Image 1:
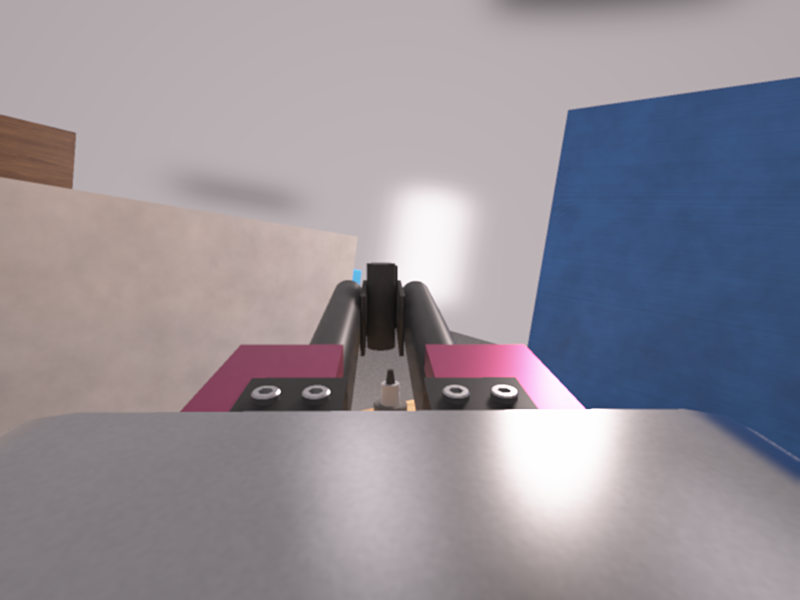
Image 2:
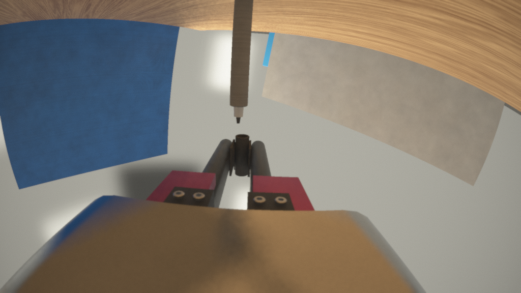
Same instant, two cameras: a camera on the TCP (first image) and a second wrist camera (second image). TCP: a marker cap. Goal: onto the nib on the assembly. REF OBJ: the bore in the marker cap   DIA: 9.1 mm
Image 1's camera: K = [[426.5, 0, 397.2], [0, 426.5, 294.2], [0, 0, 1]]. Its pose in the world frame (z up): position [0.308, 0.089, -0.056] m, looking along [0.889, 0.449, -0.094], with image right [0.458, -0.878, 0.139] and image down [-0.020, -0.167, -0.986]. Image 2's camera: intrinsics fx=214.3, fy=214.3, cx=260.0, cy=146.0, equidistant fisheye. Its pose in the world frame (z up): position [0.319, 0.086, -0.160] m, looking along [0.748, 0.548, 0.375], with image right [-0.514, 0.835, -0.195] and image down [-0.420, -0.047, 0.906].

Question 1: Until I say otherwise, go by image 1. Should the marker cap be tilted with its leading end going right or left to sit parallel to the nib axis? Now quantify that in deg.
0.1° right
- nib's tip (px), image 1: (390, 369)
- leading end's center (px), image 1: (381, 347)
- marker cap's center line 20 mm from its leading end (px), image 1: (381, 301)
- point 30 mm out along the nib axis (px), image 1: (390, 302)
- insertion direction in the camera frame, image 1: [0.00, 0.99, 0.13]
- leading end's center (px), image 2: (242, 136)
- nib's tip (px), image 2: (238, 123)
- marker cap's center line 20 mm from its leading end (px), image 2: (241, 157)
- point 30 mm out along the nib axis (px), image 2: (237, 155)
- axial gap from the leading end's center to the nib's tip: 10.7 mm
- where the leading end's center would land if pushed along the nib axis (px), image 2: (242, 123)
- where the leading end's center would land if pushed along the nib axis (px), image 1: (381, 371)
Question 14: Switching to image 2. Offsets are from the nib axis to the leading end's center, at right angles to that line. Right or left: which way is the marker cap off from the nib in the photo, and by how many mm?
Right, 3.9 mm
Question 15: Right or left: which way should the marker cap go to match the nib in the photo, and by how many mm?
Left, 3.9 mm
